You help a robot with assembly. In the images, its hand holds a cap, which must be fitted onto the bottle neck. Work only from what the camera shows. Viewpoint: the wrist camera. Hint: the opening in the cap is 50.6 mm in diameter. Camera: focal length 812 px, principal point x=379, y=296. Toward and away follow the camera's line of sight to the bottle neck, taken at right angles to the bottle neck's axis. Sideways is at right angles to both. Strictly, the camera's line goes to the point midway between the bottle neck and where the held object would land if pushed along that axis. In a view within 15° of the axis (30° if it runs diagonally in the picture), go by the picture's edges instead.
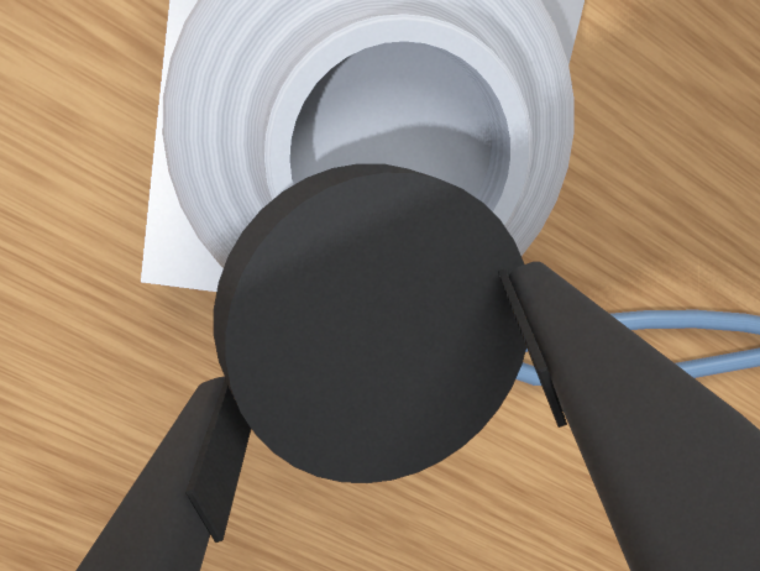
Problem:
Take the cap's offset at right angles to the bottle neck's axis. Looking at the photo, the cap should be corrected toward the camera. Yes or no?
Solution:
Yes
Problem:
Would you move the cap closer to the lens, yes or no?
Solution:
Yes
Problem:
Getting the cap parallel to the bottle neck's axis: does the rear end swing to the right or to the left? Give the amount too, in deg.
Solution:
11.2° left
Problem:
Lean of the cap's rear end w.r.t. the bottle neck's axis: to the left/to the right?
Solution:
Right
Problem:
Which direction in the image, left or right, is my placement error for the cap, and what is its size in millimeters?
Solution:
Left, 20 mm
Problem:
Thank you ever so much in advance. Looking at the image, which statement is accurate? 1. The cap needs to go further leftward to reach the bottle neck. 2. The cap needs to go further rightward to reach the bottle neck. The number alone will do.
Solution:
2
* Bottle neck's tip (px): x=402, y=158
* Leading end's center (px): x=363, y=313
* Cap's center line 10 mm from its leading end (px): x=382, y=330
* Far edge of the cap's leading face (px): x=430, y=421
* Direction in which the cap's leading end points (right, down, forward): [-0.34, -0.26, 0.90]
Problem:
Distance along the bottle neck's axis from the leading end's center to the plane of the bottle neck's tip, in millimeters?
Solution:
Can't tell exactly when looking along the axis: roughly 0 to 16 mm. A look from the side would help.
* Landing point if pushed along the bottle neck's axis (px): x=360, y=303
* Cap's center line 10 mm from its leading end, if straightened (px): x=371, y=333
